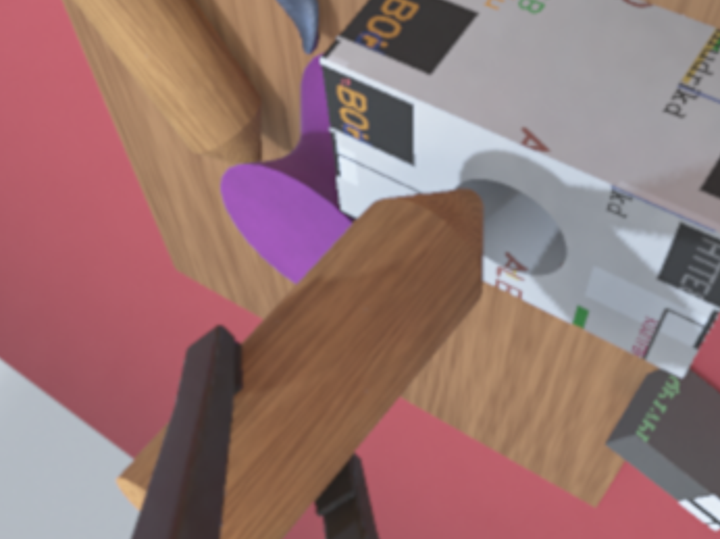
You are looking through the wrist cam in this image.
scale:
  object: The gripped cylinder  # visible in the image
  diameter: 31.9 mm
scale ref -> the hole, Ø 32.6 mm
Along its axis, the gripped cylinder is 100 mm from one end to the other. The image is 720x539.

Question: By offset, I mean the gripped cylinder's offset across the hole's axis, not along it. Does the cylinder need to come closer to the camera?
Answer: No.

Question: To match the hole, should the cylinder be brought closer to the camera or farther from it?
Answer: Farther

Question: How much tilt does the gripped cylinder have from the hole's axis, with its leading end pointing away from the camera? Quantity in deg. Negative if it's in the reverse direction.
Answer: 3

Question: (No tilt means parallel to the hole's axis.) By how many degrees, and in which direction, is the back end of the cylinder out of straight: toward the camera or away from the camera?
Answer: 3°, toward the camera

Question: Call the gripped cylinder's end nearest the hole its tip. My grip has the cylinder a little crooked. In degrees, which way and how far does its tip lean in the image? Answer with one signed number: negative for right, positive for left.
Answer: -4°

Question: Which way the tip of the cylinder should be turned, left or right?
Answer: It should be turned to the left.
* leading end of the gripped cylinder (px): (470, 200)
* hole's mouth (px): (506, 229)
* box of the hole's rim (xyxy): [449, 179, 567, 275]
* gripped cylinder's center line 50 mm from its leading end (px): (336, 353)
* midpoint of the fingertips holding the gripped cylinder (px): (278, 408)
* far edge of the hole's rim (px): (485, 256)
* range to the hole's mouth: 23.5 cm
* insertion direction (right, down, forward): [0.56, -0.78, 0.28]
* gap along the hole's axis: 8.8 mm
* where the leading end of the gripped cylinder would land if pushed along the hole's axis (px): (490, 172)
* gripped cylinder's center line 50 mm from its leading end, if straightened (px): (349, 368)
